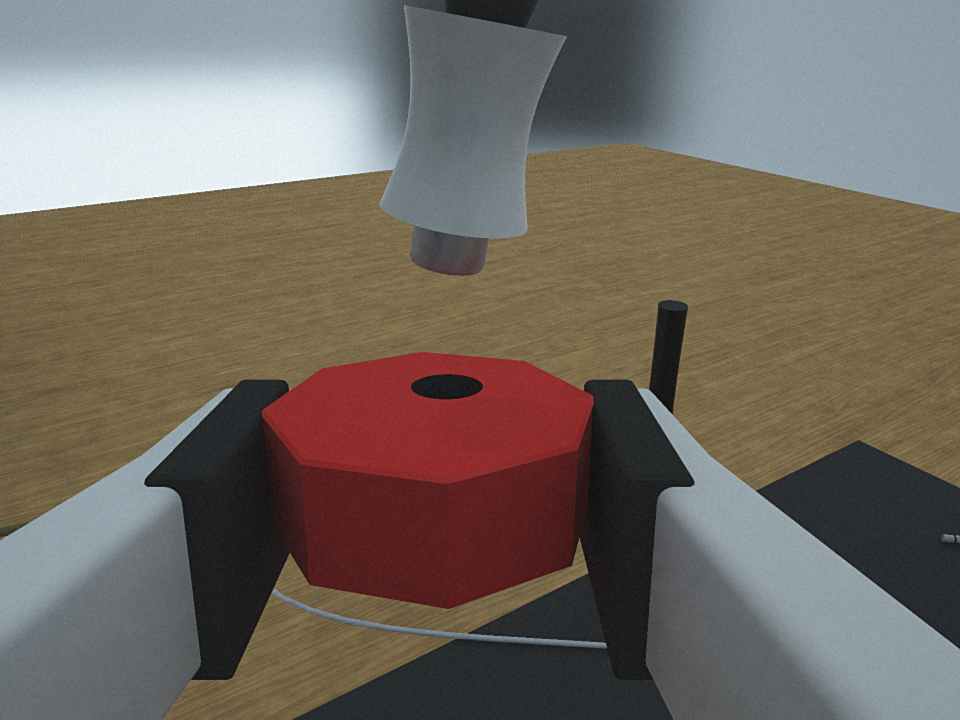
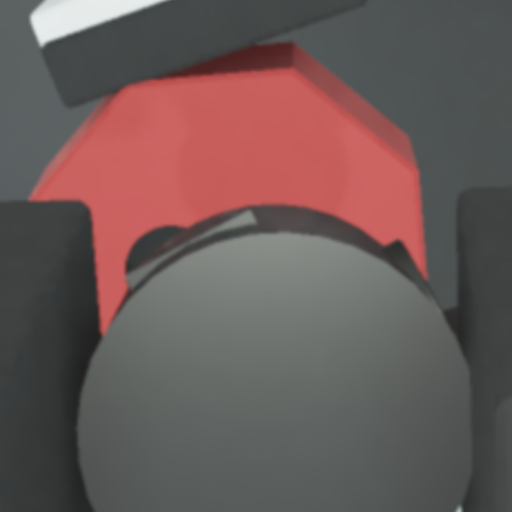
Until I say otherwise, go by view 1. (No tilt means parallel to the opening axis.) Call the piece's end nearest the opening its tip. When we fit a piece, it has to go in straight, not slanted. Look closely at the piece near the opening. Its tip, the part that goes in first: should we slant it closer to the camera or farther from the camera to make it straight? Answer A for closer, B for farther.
A

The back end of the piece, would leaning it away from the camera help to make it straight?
Yes

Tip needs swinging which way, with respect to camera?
Toward the camera.

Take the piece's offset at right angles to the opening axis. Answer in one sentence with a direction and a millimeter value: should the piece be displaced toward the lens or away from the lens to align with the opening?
It should be displaced 10.8 mm away from the lens.

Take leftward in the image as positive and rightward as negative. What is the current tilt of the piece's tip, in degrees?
9°
